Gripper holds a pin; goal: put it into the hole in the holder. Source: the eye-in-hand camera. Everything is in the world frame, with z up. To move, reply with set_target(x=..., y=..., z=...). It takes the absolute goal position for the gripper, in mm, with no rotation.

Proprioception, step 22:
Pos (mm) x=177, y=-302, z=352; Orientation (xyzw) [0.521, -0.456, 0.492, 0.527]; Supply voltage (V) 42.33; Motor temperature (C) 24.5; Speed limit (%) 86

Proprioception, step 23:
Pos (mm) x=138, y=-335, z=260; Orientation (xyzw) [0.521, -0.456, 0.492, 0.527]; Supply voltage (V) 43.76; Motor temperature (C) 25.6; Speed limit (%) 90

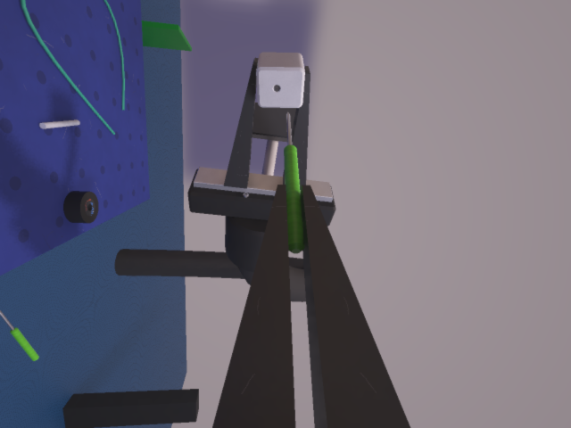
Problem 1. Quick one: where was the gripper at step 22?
x=177, y=-302, z=352
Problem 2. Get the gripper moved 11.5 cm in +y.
set_target(x=138, y=-220, z=260)
